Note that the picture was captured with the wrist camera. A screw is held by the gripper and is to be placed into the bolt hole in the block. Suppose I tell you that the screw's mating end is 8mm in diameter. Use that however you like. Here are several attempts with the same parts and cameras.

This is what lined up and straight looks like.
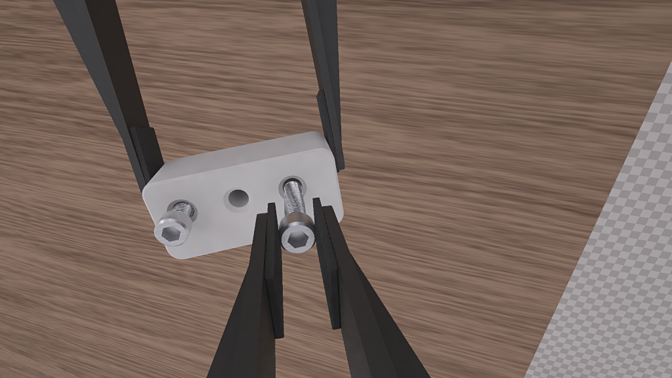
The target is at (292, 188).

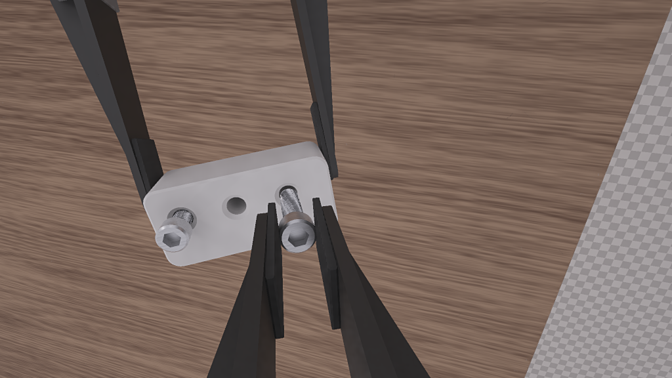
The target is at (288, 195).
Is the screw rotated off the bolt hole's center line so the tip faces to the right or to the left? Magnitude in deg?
Left, 2°

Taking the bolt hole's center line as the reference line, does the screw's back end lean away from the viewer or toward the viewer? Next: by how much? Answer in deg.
Toward, 3°

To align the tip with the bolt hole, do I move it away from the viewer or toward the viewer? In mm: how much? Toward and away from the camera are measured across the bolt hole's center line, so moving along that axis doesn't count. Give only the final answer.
Away, 1.8 mm
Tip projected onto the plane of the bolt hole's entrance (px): (288, 192)

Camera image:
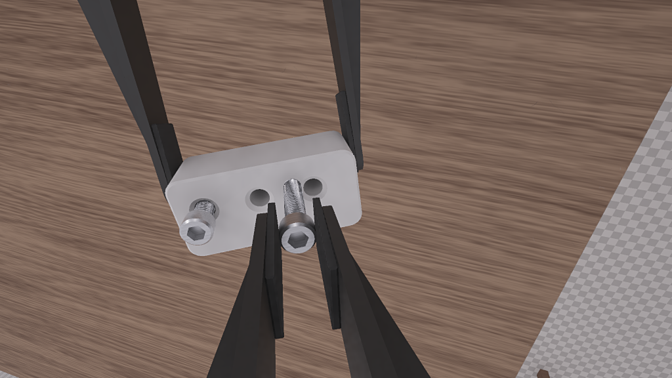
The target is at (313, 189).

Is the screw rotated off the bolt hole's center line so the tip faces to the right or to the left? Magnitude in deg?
0°

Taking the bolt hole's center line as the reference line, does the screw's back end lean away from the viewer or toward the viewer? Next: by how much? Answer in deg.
0°

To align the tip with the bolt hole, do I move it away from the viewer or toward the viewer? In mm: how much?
Away, 3.0 mm
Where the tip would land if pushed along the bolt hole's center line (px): (292, 186)

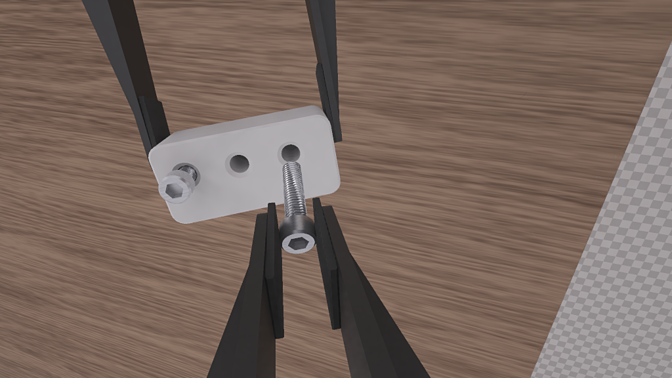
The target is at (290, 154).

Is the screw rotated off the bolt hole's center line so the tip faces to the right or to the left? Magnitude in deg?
Left, 1°

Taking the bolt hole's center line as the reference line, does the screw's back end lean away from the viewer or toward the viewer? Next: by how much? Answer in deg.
Away, 20°

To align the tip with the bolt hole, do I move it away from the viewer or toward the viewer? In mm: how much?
Toward, 1.5 mm
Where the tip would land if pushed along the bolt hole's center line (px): (291, 157)

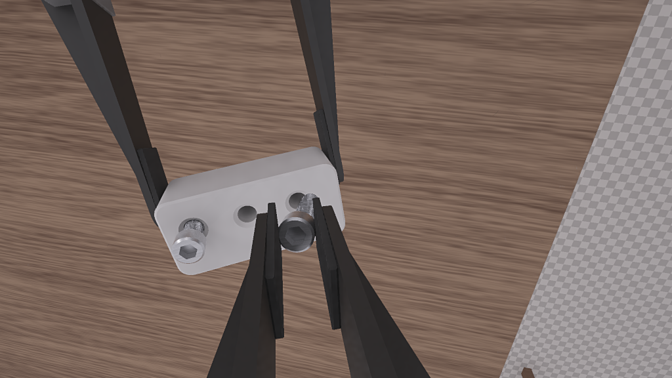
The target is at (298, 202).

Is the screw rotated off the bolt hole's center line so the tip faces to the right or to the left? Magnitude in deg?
Right, 13°

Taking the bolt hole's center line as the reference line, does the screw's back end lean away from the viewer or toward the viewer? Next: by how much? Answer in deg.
Toward, 15°

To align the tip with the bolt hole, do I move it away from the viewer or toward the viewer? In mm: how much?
Away, 2.3 mm
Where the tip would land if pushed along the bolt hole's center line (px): (307, 194)

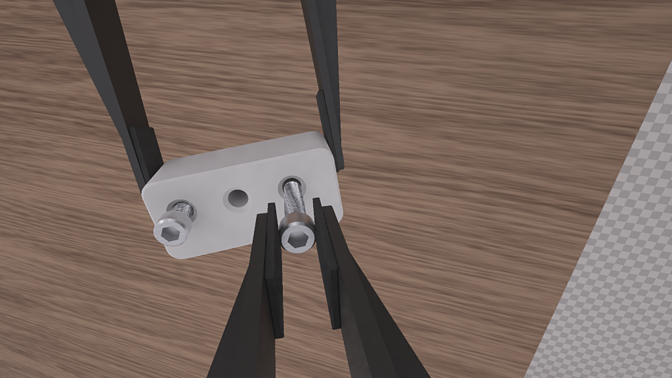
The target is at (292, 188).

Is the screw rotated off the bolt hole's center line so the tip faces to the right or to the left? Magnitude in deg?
0°

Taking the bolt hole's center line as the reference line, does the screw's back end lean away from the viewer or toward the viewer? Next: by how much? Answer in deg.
0°

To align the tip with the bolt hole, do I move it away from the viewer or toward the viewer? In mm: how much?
0.0 mm
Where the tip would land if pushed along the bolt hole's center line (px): (292, 188)

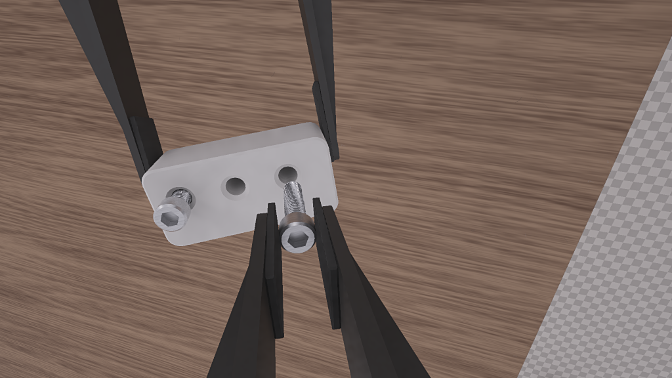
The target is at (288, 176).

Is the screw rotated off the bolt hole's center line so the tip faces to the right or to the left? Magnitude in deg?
0°

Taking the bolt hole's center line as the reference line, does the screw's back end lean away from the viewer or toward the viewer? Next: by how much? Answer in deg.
0°

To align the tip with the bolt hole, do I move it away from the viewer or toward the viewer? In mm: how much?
Toward, 3.1 mm
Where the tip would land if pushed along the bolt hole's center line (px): (292, 183)

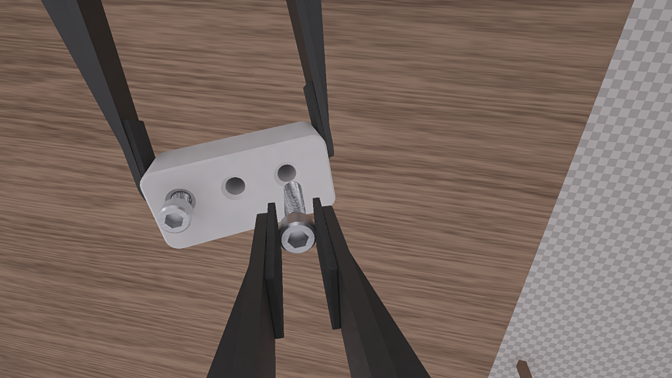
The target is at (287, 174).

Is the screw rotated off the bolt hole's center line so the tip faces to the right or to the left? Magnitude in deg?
Right, 5°

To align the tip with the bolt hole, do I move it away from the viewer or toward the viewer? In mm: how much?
Toward, 2.8 mm
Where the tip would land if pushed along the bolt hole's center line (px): (289, 179)
